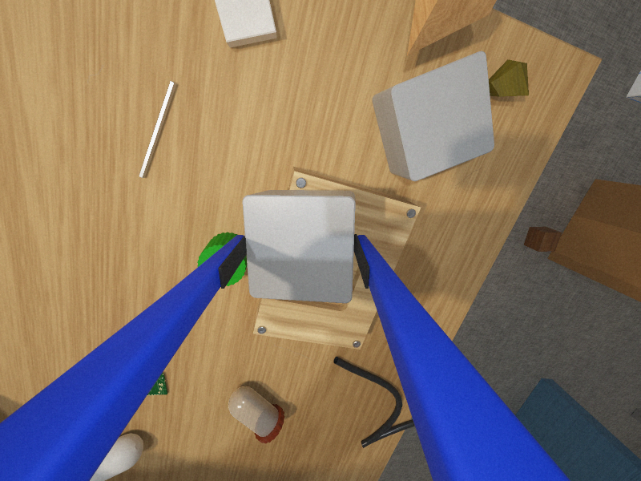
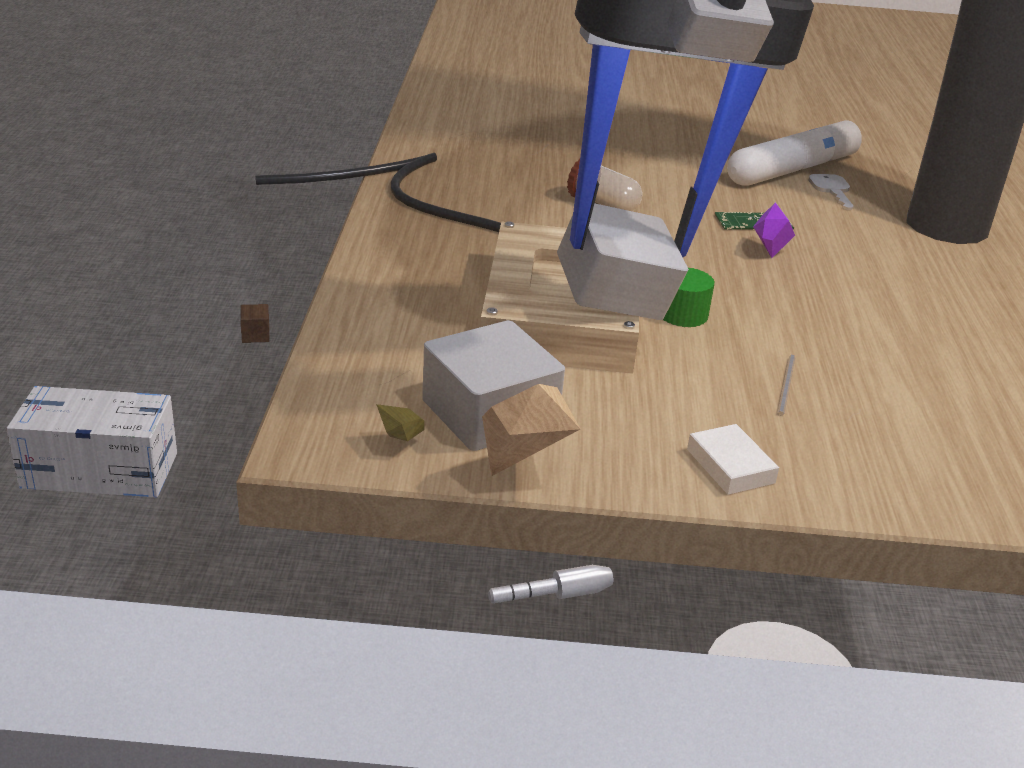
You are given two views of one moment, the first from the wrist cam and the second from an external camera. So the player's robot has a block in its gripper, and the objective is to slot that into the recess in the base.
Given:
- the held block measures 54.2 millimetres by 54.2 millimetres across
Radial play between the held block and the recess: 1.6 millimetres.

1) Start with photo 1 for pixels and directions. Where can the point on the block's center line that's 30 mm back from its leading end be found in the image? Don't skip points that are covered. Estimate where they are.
x=300, y=248

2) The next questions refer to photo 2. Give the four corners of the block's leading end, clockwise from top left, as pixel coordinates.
x=556, y=250, x=638, y=267, x=663, y=320, x=576, y=305

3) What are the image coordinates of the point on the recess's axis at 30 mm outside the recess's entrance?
x=585, y=228

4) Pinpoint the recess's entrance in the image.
x=580, y=274

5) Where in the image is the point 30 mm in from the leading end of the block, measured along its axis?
x=629, y=241

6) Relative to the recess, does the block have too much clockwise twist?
No.

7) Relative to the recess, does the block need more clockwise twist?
Yes.

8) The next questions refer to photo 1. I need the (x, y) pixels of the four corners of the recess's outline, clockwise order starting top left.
x=290, y=223, x=371, y=243, x=345, y=312, x=270, y=298

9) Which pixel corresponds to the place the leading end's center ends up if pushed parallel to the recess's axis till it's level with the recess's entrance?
x=308, y=229

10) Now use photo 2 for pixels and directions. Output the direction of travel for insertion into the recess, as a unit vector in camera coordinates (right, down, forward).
[-0.07, 0.83, 0.55]

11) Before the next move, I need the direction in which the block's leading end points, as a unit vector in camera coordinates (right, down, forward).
[-0.33, 0.75, 0.57]

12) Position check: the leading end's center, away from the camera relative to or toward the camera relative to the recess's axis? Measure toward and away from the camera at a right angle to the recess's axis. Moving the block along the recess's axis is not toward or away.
Toward

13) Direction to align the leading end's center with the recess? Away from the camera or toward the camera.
Away

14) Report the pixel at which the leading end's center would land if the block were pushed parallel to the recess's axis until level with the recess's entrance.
x=607, y=299

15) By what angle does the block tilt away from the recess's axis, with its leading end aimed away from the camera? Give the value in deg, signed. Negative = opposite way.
2

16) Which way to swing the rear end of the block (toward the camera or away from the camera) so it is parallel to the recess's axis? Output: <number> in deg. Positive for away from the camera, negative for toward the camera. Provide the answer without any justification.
2

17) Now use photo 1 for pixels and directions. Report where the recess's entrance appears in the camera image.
x=320, y=271

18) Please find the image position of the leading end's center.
x=309, y=234

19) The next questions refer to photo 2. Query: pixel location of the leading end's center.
x=609, y=285

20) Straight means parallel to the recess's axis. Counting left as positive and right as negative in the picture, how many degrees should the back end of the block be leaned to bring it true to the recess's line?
16°

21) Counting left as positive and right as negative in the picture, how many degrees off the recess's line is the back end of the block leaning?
-16°

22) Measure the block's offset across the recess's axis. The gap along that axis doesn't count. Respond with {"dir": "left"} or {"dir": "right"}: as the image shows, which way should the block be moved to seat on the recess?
{"dir": "left"}

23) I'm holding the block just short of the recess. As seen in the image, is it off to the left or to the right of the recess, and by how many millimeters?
To the right, 17.1 mm

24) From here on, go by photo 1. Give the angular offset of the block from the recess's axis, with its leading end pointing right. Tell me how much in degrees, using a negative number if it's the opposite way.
12

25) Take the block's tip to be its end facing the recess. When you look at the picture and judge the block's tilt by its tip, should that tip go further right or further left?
The tip should go further left.
